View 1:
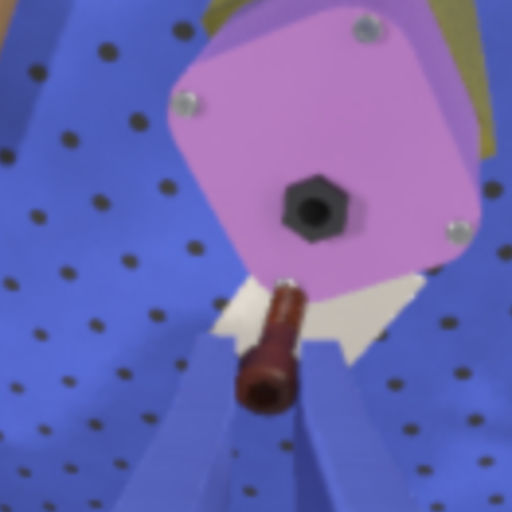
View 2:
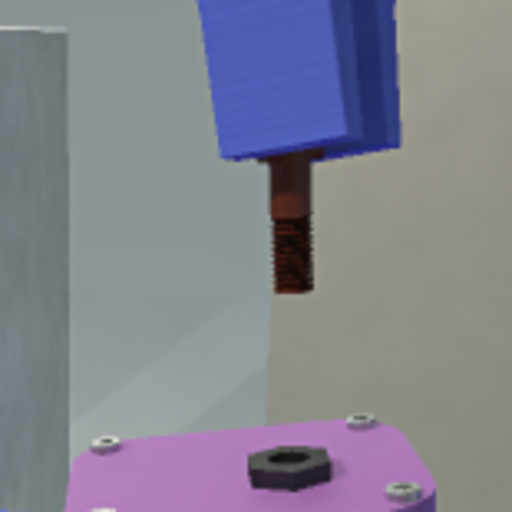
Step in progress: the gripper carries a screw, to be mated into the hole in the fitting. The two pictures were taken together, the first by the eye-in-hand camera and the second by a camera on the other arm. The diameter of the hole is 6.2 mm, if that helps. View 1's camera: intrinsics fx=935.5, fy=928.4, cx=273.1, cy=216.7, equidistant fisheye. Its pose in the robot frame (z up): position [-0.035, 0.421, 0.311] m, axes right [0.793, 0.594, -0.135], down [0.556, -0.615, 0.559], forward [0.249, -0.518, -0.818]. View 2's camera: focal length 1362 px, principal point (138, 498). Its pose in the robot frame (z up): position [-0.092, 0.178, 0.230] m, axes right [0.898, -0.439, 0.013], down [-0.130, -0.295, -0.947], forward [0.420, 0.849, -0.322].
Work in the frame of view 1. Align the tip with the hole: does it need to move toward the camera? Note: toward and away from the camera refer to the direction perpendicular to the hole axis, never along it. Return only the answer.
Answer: Yes
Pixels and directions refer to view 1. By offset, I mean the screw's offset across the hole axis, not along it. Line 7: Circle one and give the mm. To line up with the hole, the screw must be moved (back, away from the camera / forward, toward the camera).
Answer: Forward, toward the camera, 2 mm
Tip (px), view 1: (290, 298)
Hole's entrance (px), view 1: (314, 213)
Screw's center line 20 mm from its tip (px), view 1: (267, 377)
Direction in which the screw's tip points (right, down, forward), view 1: [0.17, -0.50, 0.85]
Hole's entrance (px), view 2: (288, 458)
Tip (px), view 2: (293, 290)
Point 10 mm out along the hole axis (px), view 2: (284, 391)
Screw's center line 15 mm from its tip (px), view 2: (290, 180)
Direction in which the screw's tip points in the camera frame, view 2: [0.06, 0.94, 0.33]
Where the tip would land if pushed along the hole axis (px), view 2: (303, 459)
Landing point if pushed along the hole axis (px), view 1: (313, 224)
